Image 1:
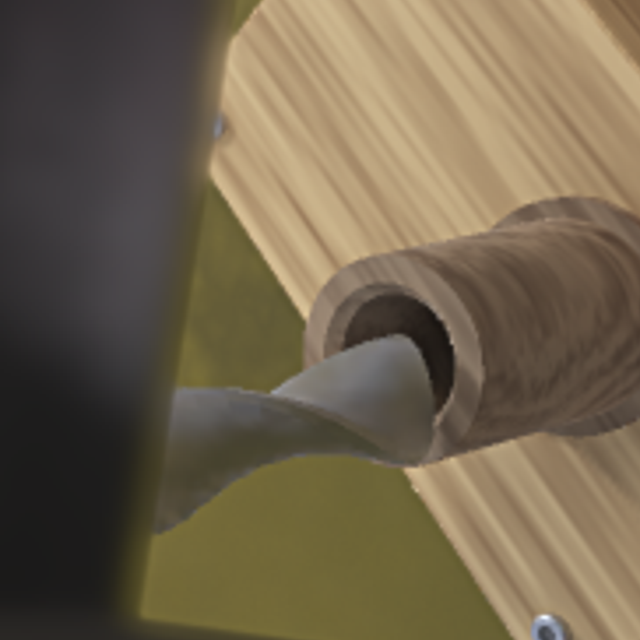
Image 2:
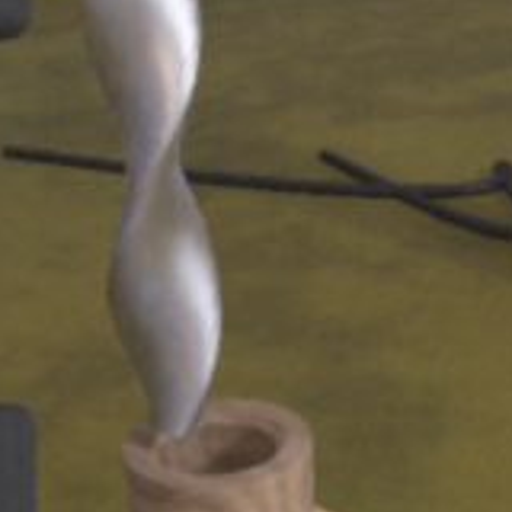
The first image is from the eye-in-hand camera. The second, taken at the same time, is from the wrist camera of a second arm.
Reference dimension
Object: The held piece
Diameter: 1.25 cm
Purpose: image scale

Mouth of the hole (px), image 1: (388, 362)
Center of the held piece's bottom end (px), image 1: (408, 397)
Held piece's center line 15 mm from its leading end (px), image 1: (293, 427)
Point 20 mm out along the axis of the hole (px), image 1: (235, 400)
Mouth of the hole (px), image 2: (216, 440)
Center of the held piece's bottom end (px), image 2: (173, 412)
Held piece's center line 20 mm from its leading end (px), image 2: (159, 247)
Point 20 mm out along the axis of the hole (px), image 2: (204, 275)
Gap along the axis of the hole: 2.6 mm
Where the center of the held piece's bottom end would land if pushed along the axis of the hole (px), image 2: (175, 433)
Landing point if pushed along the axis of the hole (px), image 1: (428, 392)
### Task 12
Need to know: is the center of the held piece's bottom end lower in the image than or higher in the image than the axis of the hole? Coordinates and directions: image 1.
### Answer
Lower
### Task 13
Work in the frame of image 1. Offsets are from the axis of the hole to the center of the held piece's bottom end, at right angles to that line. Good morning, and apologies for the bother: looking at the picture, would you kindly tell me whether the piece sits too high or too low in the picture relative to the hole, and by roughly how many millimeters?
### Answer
Too low, by 3.8 mm
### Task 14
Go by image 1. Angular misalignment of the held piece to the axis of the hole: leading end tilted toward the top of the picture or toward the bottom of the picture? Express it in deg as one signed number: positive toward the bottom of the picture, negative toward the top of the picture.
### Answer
0
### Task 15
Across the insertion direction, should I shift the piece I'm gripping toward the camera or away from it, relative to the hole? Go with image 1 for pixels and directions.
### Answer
I should shift it away from the camera.
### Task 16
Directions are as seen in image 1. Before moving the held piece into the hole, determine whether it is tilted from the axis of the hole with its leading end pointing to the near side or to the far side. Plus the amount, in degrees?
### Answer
0 degrees
